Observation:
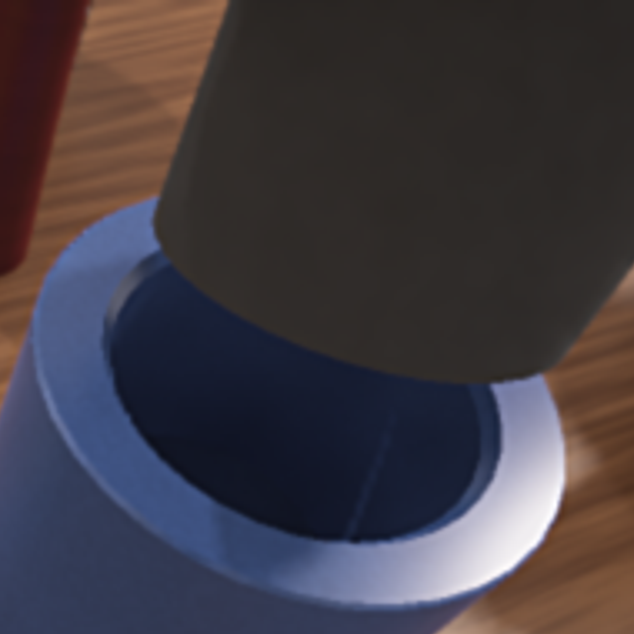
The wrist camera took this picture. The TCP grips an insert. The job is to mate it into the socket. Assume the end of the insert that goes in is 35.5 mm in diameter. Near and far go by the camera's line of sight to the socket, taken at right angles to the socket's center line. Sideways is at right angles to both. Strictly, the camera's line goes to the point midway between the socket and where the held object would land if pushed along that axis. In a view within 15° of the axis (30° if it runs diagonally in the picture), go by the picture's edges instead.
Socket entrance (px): [303, 375]
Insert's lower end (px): [356, 268]
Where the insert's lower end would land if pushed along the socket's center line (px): [299, 354]
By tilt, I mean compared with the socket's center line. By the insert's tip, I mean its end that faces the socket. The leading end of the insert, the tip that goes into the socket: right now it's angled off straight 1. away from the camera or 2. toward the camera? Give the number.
2
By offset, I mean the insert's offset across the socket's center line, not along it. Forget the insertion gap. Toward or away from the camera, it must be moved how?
Toward the camera
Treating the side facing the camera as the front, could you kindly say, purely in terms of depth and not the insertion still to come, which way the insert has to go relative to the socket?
Toward the front
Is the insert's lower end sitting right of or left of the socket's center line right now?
Left
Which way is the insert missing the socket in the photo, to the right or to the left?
It's missing it to the left.
